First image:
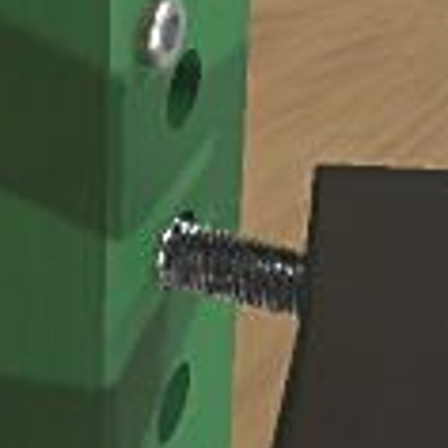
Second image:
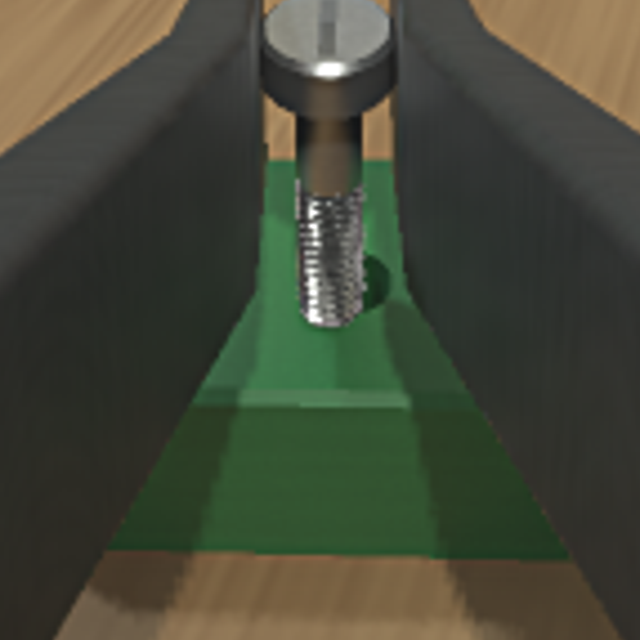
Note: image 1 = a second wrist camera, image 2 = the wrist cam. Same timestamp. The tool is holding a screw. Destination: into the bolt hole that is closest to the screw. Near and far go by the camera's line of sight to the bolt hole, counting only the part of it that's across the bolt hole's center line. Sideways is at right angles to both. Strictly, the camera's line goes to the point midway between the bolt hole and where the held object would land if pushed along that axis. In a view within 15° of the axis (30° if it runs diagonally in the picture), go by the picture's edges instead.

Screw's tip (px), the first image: (168, 251)
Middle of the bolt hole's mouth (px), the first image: (179, 250)
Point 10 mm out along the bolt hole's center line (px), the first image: (278, 274)
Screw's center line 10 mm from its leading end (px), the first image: (269, 275)
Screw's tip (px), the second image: (331, 304)
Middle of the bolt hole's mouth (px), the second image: (352, 281)
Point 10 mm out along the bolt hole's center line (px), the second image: (351, 199)
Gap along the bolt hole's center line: 0.2 mm
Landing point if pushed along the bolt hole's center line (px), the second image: (331, 305)
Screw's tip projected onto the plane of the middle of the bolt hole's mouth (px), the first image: (166, 251)
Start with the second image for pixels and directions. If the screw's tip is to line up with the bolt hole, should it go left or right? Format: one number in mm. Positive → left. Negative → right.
-1.9
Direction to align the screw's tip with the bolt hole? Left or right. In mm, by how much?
1.9 mm right
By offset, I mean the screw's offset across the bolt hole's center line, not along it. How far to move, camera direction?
2.8 mm away from the camera.
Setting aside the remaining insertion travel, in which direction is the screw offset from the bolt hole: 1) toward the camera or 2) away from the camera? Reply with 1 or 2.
1
